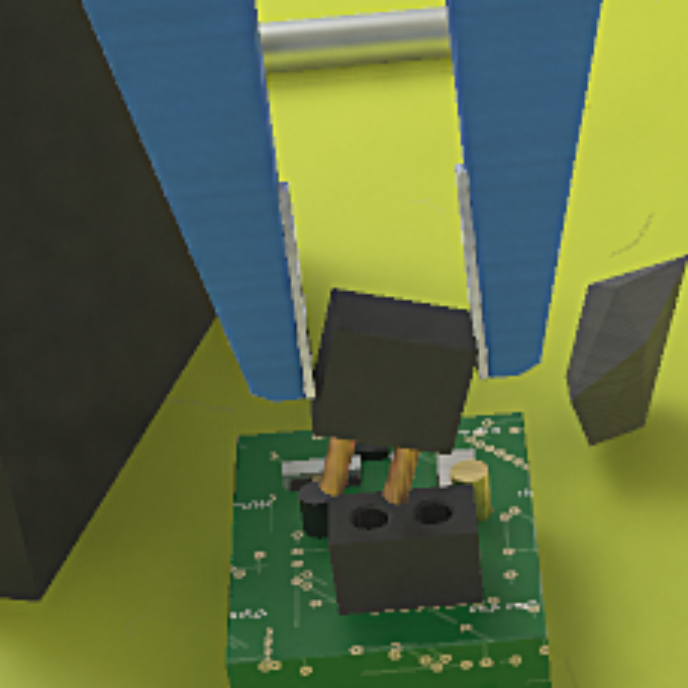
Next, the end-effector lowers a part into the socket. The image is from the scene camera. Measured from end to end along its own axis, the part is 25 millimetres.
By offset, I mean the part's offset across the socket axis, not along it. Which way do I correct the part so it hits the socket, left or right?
right
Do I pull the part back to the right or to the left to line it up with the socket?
right
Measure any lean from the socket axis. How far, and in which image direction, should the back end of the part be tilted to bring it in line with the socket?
17° to the left
